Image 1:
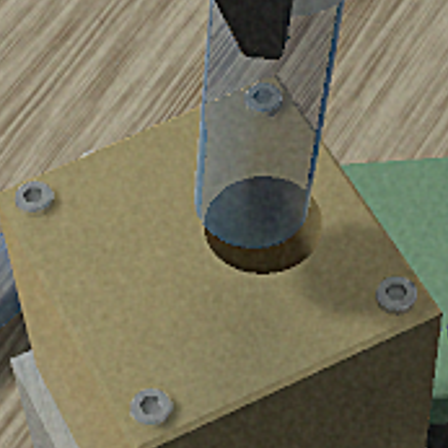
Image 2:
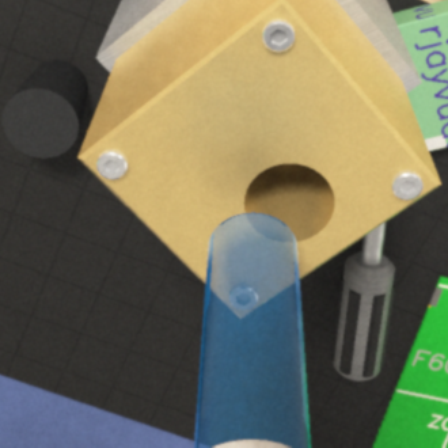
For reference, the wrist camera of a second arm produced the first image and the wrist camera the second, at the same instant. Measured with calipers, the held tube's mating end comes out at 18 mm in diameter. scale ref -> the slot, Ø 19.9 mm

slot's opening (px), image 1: x=263, y=224
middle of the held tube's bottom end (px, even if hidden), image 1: x=251, y=203
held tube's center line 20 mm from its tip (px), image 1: x=260, y=127
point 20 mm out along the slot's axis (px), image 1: x=261, y=152
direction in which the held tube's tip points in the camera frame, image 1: [-0.02, 0.54, 0.84]
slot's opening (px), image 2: x=289, y=203
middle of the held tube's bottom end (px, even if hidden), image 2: x=252, y=246
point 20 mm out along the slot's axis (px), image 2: x=292, y=253
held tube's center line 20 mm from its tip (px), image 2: x=252, y=313
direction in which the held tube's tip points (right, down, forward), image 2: [0.02, -0.50, 0.86]
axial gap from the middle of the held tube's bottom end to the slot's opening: 17 mm
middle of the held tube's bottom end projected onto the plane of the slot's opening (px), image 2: x=253, y=203
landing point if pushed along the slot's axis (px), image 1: x=253, y=263
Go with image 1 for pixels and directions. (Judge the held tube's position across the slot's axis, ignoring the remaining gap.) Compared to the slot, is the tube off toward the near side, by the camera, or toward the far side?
Toward the near side, 8 mm.
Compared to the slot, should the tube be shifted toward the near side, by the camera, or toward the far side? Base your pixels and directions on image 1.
Toward the far side, 8 mm.
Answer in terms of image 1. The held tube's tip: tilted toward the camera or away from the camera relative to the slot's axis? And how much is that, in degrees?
away, 1.1°
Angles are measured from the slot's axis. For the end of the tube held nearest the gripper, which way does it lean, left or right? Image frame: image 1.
right
